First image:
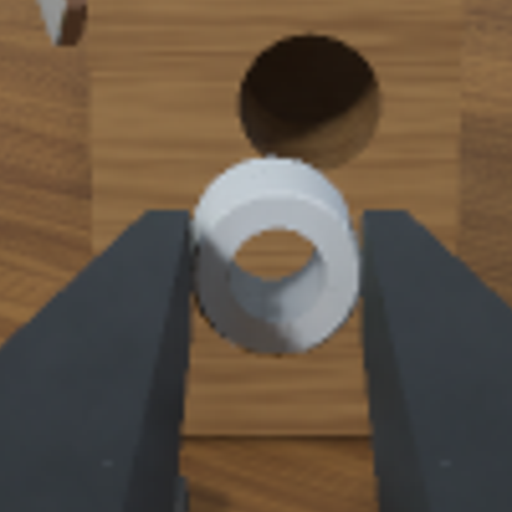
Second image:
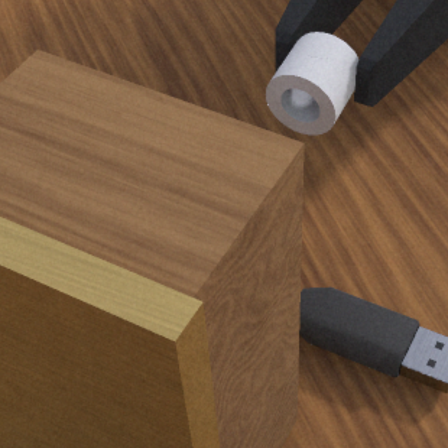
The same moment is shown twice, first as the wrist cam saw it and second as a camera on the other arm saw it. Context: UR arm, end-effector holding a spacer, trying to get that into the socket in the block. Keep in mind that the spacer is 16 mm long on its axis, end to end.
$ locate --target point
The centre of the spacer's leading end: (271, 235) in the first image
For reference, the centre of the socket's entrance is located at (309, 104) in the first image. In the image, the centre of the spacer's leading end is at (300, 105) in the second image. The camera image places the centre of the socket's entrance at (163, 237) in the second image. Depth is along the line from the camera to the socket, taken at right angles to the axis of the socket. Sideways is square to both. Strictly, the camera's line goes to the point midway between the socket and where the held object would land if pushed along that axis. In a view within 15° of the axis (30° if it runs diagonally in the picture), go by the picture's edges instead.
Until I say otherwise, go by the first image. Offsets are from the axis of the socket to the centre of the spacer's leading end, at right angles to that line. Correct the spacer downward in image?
No
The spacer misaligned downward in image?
Yes
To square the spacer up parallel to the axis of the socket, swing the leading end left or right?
right
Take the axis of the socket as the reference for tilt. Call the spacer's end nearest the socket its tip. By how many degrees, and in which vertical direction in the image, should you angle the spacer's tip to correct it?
3° up
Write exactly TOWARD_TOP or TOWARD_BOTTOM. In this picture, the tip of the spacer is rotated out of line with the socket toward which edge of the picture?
TOWARD_BOTTOM
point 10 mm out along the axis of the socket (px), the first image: (311, 123)
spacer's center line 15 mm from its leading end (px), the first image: (277, 272)
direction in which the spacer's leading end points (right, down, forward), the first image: [-0.04, -0.20, 0.98]
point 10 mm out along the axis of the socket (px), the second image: (191, 203)
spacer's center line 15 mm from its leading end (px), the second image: (326, 64)
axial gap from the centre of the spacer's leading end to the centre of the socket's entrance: 48.6 mm
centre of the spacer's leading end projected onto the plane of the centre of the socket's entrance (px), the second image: (187, 256)
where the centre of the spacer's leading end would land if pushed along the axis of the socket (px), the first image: (272, 125)
